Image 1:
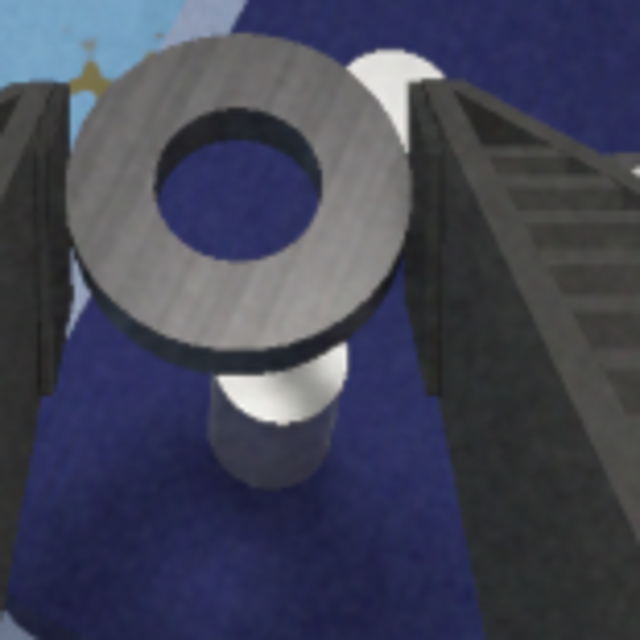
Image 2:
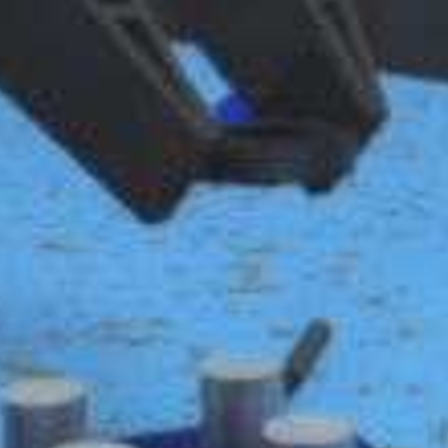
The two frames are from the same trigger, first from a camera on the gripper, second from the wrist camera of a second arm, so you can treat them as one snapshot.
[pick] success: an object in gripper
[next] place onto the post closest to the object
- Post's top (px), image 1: (280,356)
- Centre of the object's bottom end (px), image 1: (238,214)
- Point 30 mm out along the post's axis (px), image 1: (304,198)
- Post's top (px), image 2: (241,365)
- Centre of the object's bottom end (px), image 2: (261,170)
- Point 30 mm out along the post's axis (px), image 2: (233,154)
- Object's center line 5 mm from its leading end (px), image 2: (261,134)
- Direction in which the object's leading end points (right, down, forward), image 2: [0.02, 0.93, 0.36]
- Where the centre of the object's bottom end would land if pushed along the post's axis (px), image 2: (267,358)
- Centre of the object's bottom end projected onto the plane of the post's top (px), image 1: (225,354)
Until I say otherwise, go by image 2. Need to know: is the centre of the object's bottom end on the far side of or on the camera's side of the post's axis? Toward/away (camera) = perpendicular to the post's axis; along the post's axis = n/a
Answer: Far side
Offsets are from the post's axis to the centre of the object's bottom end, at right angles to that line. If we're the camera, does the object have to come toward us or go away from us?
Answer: toward us
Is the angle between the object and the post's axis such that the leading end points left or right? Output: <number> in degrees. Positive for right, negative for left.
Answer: -1.5
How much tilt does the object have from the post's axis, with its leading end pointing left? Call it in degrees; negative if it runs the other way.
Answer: 1.5
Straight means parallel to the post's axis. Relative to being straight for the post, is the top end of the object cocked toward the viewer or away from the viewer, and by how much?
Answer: Away from the viewer, 2.4°
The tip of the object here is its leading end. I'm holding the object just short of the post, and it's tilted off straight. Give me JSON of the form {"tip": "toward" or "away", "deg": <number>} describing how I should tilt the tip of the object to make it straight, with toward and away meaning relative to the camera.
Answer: {"tip": "away", "deg": 2.4}
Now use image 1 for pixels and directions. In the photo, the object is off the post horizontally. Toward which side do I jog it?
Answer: The right side
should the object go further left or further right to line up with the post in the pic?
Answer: further right
